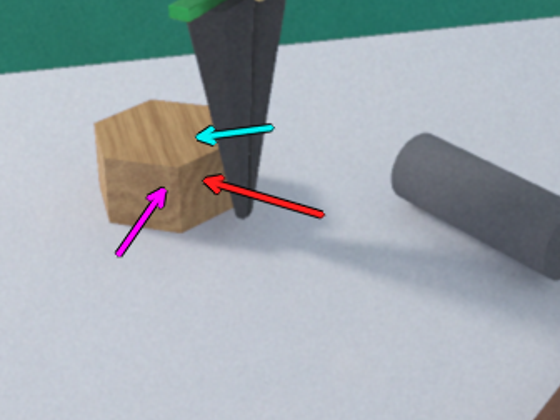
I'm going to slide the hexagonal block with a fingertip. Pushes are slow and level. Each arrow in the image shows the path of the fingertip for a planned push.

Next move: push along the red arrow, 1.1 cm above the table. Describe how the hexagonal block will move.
It slides, and turns counterclockwise by about 10° (seen from above).
